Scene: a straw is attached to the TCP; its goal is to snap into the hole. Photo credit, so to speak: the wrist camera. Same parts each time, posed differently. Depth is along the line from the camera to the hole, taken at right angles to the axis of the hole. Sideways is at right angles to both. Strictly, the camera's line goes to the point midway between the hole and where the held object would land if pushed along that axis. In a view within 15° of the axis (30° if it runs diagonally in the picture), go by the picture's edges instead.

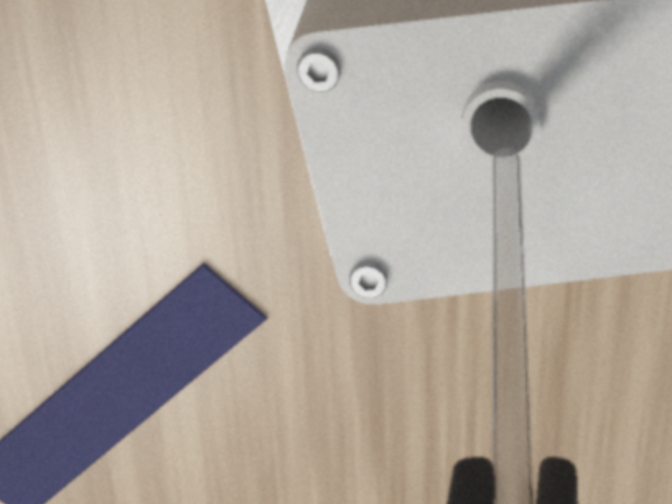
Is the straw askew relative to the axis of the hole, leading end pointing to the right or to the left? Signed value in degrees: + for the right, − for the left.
0

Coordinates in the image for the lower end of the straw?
(506, 161)

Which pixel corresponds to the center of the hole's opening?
(501, 127)

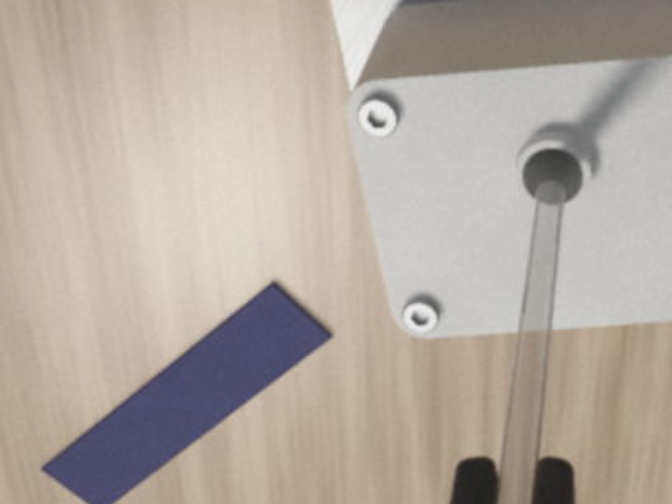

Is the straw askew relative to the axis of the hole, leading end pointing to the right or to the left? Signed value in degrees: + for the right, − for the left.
0

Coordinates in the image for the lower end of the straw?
(550, 193)

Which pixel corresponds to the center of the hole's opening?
(552, 177)

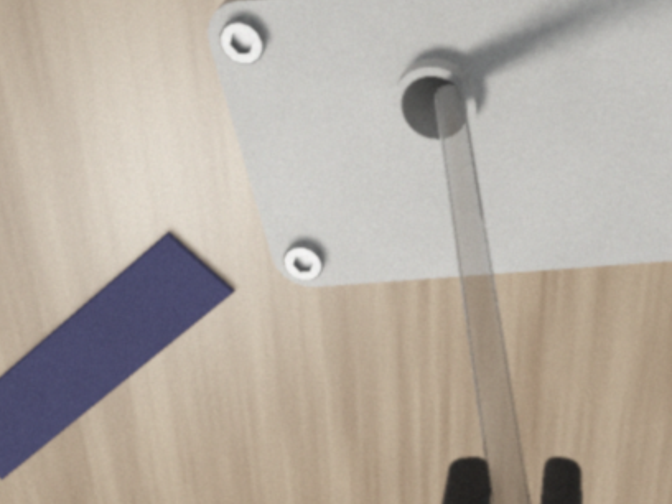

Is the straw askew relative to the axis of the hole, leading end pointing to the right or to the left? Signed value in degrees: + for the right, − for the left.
-14

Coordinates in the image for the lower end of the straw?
(449, 98)

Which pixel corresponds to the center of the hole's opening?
(434, 108)

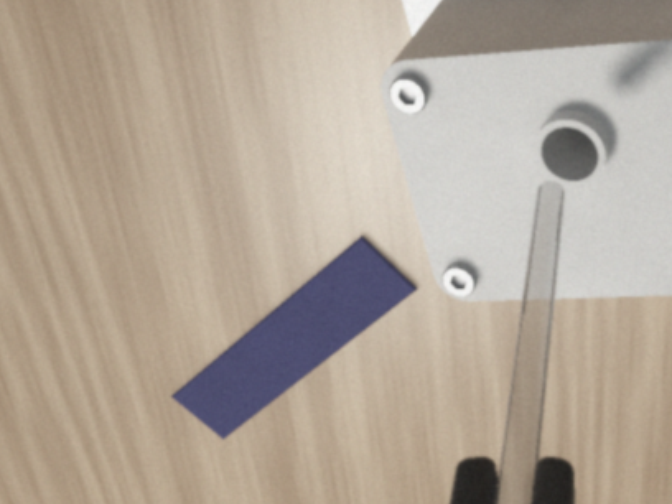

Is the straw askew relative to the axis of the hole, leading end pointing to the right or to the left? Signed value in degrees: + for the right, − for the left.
-8

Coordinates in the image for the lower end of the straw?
(550, 193)

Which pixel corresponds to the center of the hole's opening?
(569, 154)
